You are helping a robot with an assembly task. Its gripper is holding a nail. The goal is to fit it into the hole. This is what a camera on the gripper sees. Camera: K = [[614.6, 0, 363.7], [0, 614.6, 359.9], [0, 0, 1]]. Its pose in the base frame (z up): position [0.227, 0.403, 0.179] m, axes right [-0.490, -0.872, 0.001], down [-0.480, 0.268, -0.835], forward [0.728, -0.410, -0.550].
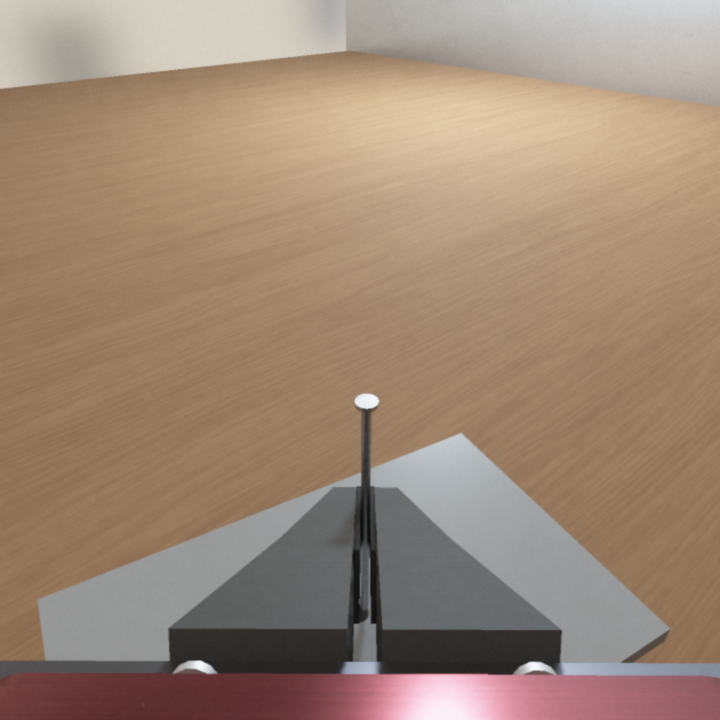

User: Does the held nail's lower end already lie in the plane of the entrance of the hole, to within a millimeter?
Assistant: Yes

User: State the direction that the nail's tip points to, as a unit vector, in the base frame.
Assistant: [0.00, 0.01, -1.00]
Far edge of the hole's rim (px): x=358, y=604
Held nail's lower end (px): x=364, y=612

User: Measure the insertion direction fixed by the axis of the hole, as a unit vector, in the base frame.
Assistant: [0.00, 0.00, -1.00]
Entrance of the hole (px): x=358, y=613

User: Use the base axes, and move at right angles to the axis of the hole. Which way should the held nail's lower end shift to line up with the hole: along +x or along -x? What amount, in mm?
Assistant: +x, 0.6 mm

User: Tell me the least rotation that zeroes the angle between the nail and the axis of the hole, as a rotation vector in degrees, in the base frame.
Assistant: [0, 0, 0]

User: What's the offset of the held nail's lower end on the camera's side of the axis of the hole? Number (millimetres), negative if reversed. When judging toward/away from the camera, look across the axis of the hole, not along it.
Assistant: -0.1

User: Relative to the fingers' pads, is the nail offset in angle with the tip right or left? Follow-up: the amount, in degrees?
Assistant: 0°
